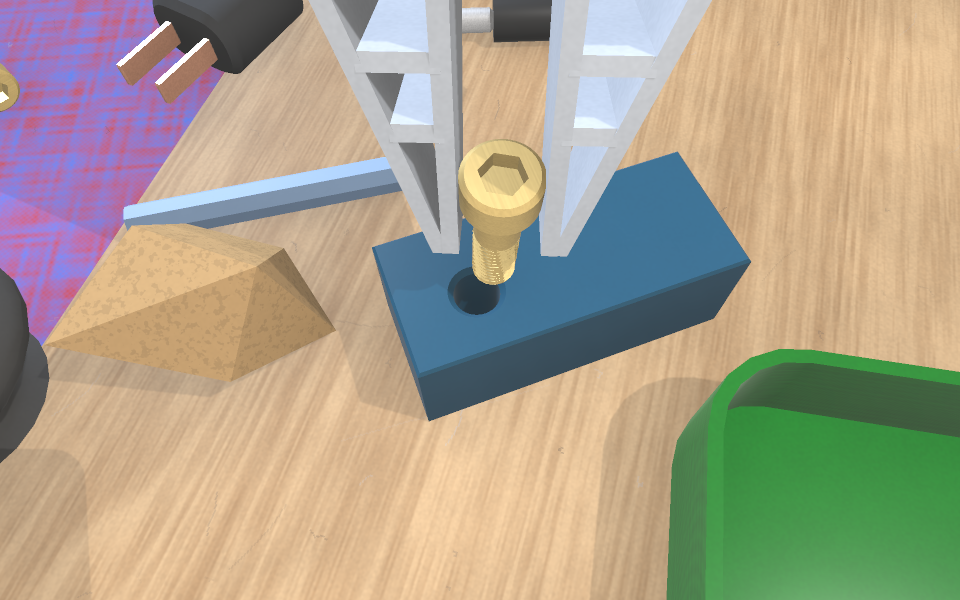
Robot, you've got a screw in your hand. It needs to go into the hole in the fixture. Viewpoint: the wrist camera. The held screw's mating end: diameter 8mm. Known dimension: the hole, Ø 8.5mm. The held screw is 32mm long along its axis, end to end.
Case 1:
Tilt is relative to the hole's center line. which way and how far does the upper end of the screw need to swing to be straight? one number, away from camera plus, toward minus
+8°
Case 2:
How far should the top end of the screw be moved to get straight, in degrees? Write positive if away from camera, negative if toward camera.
+8°
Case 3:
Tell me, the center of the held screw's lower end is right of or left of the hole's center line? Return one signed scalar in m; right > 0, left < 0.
0.0030
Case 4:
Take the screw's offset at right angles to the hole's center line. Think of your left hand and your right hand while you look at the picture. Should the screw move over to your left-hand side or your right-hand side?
It should move over to the left-hand side.
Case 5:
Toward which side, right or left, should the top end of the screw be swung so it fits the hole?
left
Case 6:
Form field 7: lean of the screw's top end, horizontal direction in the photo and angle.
Right, 2°
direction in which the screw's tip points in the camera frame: [-0.02, 0.34, 0.94]
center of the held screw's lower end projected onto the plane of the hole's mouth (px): [493, 267]
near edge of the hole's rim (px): [476, 312]
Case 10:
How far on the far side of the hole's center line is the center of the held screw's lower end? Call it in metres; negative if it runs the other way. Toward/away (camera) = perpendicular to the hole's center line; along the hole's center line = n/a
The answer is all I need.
0.0050
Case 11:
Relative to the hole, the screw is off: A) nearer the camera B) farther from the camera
B
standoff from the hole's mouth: 0.0007 m
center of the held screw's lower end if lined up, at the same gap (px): [476, 289]
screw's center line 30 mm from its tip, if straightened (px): [494, 157]
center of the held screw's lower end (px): [493, 265]
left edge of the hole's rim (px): [453, 291]
